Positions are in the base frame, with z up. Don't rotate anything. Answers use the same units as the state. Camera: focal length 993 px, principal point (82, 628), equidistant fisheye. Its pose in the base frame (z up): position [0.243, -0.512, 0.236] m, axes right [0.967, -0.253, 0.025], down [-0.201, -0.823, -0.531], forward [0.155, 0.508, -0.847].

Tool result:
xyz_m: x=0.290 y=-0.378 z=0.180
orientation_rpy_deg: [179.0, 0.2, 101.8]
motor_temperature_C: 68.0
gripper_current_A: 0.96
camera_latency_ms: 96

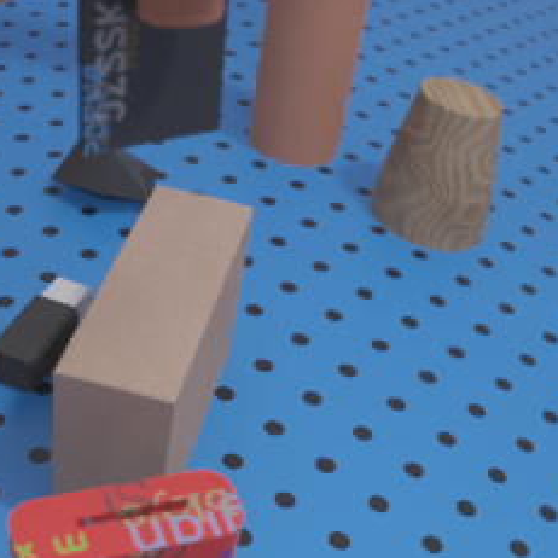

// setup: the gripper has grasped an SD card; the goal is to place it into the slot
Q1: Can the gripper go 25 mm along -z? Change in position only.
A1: x=0.000 y=0.000 z=-0.025
